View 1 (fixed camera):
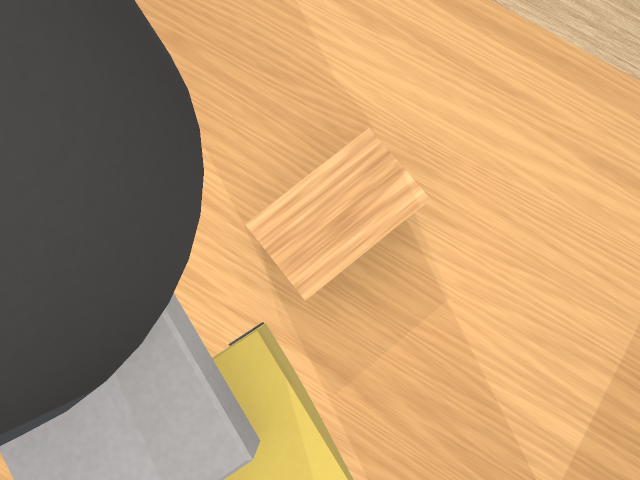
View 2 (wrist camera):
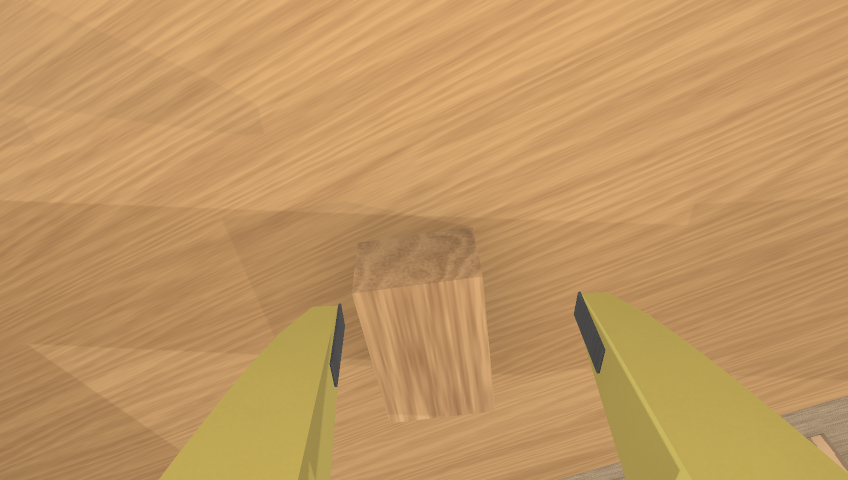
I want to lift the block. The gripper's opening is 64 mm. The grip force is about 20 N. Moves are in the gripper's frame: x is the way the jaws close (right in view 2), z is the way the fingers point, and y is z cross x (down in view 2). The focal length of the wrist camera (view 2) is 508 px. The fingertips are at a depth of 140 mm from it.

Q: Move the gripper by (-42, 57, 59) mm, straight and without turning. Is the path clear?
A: No

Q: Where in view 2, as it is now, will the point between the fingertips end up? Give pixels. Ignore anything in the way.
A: (349, 315)

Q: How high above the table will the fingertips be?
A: 2 mm
